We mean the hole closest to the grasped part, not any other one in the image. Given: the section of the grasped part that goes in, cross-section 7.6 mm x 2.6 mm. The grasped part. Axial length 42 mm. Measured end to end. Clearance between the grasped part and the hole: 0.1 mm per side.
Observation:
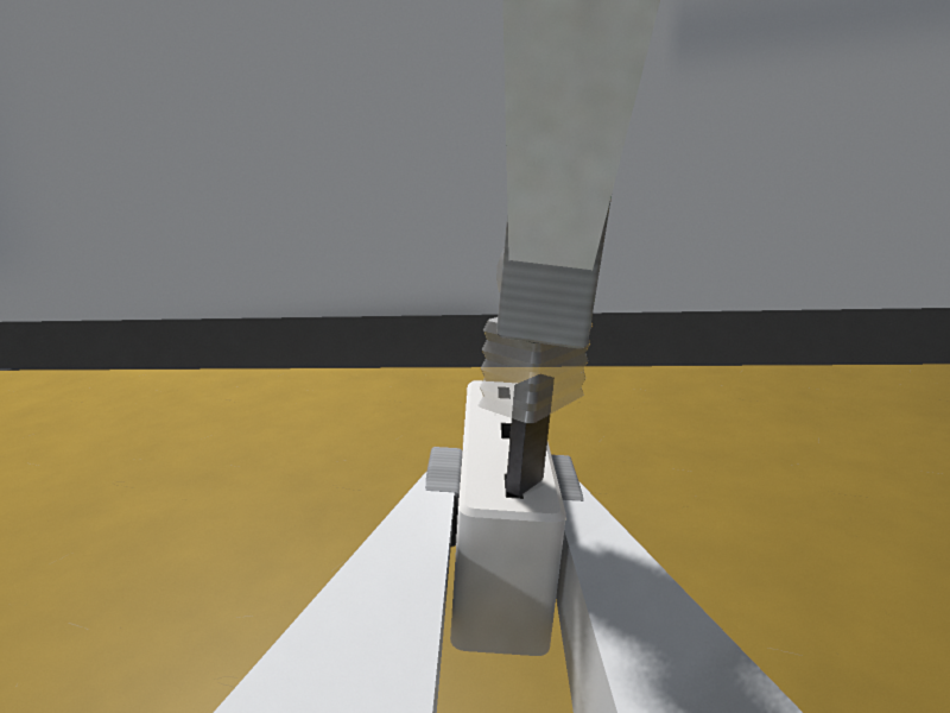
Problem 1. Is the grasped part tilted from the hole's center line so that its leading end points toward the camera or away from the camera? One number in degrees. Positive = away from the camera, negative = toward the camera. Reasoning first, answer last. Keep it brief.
If it were straight, the grasped part would be seen about 61° from end-on
It's seen about 61° from end-on
Its rear end leans 61 - 61 = 0°
So: 0
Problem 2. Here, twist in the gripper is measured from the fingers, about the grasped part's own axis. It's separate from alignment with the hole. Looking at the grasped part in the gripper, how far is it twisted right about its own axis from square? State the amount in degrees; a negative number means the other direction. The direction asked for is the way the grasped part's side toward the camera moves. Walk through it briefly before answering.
Across its leading end, its midline runs from (517, 482) to (531, 488)
Square in the fingers, that would run from (516, 484) to (532, 486)
So it's rolled about 25° left
So: -25
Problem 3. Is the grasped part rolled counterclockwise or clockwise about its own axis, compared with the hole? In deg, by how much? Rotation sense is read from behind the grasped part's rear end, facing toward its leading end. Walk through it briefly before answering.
Across its leading end, its midline runs from (517, 482) to (531, 488)
Matched to the hole, that would run from (516, 485) to (532, 486)
So it's rolled about 36° clockwise
So: clockwise, 36°
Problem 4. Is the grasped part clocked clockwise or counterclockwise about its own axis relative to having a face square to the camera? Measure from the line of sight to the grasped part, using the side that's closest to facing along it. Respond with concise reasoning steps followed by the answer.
Across its leading end, its midline runs from (517, 482) to (531, 488)
Square to the camera, that would run from (516, 484) to (532, 486)
So it's rolled about 29° clockwise
So: clockwise
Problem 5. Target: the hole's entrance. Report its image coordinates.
(513, 485)
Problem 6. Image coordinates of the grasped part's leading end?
(524, 485)
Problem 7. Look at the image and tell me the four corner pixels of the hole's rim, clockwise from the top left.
(503, 473), (520, 474), (523, 499), (505, 497)
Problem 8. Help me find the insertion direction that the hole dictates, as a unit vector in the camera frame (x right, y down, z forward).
[-0.06, 0.96, 0.28]
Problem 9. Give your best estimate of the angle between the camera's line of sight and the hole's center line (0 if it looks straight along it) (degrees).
61°
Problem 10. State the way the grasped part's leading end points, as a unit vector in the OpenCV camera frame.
[-0.06, 0.96, 0.28]
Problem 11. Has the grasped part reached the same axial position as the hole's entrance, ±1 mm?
yes
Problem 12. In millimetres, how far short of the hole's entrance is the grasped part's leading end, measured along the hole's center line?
0.1 mm
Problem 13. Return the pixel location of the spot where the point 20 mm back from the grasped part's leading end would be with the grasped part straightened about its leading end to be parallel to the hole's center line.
(536, 366)
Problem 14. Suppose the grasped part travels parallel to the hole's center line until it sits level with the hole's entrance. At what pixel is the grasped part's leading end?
(524, 486)
